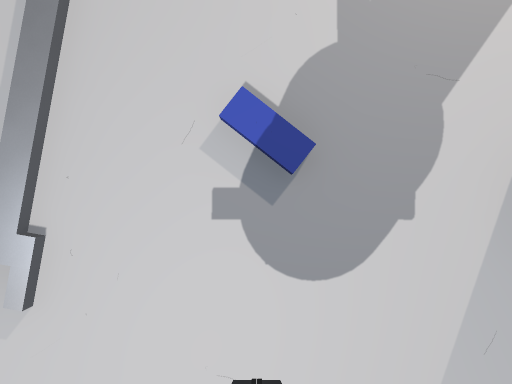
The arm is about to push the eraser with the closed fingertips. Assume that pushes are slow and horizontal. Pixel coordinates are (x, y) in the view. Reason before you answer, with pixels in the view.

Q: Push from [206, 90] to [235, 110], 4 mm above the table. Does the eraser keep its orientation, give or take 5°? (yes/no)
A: Center of mass: [267, 131]
The line of the push goes through the center of mass.
That leaves almost no lever to turn it.
Answer: yes
